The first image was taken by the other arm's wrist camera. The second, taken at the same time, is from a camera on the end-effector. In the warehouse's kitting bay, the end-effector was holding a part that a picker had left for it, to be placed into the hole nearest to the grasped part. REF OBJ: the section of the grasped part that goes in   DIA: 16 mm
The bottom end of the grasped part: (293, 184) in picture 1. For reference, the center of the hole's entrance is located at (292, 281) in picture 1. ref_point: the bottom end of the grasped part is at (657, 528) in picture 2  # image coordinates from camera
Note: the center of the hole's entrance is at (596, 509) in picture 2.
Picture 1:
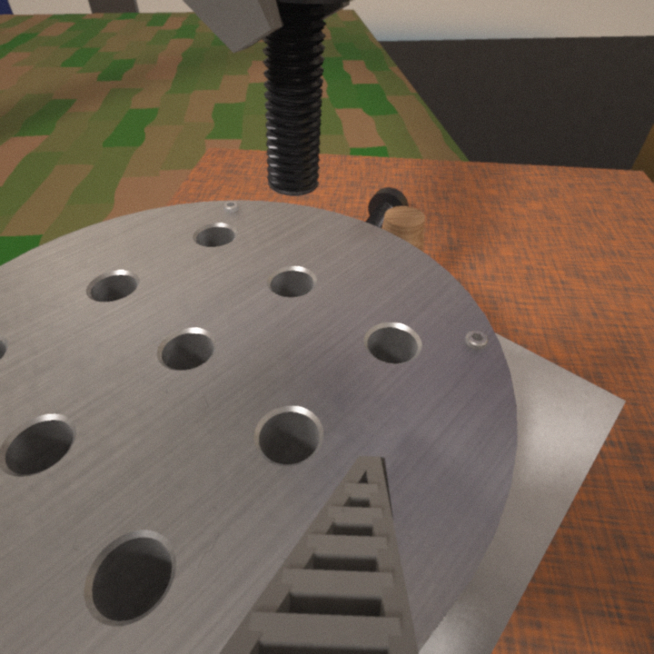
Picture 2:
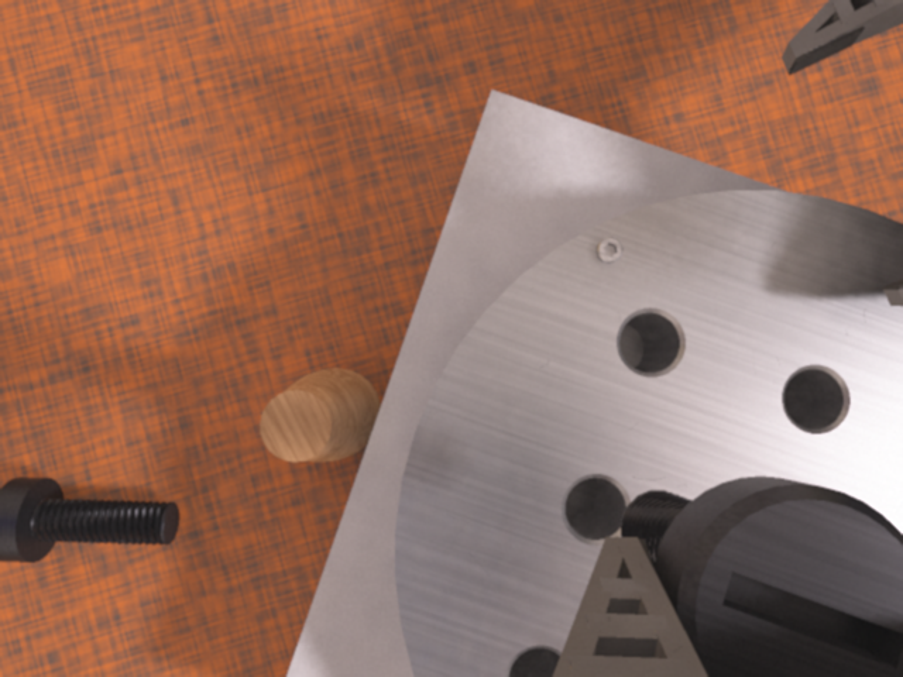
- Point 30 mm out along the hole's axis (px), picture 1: (287, 209)
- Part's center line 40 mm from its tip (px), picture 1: (294, 31)
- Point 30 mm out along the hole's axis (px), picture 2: (628, 536)
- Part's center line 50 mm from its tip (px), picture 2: (773, 596)
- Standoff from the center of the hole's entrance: 41.1 mm
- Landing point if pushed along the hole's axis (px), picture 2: (607, 493)
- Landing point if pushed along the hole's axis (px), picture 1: (298, 288)
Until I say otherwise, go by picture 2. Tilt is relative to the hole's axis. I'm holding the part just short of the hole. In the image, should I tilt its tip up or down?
Up
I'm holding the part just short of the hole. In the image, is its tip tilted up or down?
Down
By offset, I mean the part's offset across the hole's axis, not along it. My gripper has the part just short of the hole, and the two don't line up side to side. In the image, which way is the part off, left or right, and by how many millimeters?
Right, 2.9 mm
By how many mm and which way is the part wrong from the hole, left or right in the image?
2.9 mm right
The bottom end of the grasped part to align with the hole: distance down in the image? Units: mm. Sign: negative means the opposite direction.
4.2
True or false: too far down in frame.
False
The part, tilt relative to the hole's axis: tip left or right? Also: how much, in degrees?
Right, 1 degree
